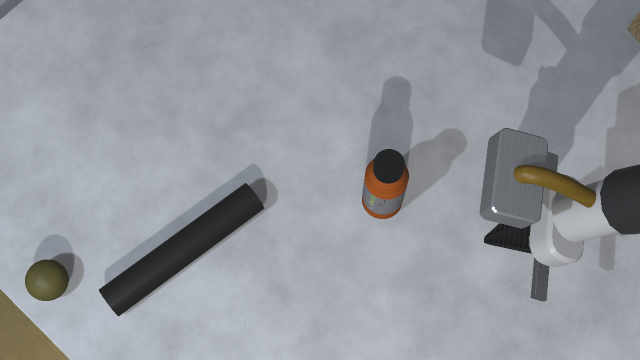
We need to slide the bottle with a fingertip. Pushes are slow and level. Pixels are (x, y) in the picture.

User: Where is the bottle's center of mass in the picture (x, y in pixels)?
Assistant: (385, 184)
